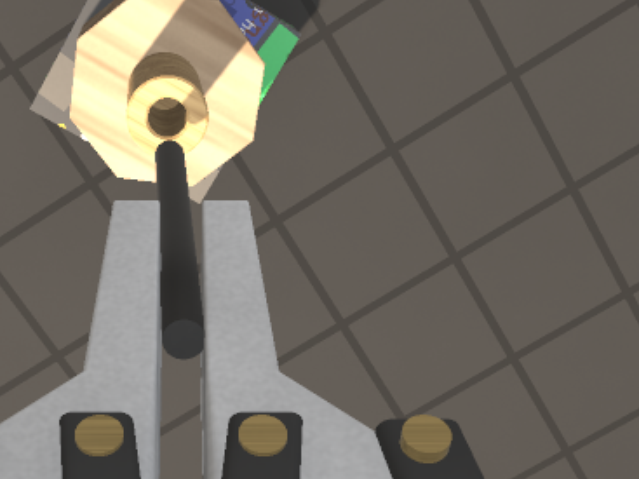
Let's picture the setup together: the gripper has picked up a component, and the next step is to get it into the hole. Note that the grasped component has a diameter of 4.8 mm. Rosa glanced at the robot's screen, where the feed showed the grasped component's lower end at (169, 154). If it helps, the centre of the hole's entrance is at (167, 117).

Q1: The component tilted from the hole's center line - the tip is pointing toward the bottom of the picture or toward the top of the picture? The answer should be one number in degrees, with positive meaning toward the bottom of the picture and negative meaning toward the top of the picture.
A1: -4

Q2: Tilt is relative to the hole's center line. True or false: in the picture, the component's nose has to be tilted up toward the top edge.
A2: False

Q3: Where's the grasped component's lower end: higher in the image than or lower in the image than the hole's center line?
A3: lower

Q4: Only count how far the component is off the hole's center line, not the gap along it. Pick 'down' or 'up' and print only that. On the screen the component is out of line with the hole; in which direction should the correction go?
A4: up

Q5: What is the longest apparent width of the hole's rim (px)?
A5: 39 px

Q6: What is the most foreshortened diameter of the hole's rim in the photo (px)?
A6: 39 px

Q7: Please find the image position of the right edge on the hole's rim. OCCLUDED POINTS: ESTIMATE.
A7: (187, 117)

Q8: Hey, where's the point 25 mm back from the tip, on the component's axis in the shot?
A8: (173, 204)

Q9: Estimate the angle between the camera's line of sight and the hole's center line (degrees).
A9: 11°

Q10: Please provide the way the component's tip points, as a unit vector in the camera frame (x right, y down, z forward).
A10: [-0.03, -0.42, 0.91]

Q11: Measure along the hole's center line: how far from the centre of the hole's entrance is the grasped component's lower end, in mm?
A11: Hard to tell from nearly end-on: about 0 to 13 mm. A side view would help.

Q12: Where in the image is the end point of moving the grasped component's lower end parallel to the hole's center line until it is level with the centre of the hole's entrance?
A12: (168, 142)
